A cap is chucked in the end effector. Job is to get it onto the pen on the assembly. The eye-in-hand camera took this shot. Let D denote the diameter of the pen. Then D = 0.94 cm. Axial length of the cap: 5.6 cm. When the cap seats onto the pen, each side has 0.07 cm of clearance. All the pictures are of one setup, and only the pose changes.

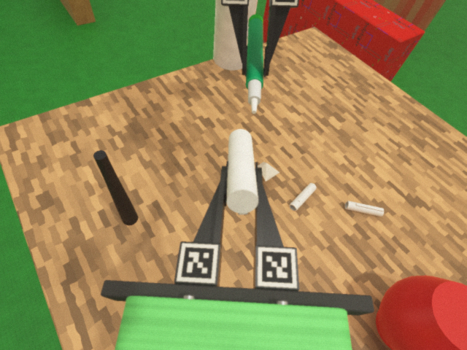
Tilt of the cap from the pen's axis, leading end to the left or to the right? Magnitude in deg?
Left, 3°
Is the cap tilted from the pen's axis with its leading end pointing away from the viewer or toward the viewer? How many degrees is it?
Away, 19°
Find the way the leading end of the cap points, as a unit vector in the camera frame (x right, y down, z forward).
[0.00, -0.59, 0.81]

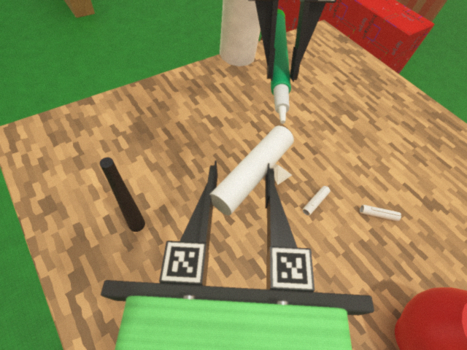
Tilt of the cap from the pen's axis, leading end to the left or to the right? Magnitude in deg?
Right, 33°
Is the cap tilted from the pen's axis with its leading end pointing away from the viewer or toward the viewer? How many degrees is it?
Away, 9°
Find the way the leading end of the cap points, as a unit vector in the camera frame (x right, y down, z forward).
[0.61, -0.64, 0.46]

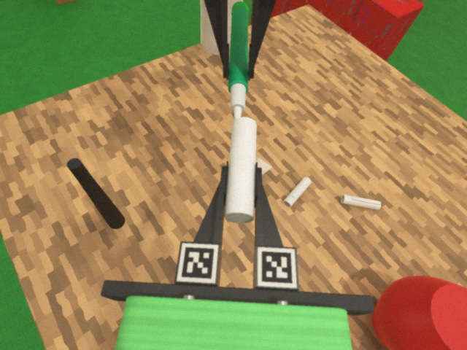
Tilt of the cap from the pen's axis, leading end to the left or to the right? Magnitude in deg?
Right, 2°
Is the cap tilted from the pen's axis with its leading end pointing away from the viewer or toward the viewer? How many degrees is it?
Toward, 1°
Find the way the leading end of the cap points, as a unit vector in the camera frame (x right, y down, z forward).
[0.07, -0.86, 0.50]
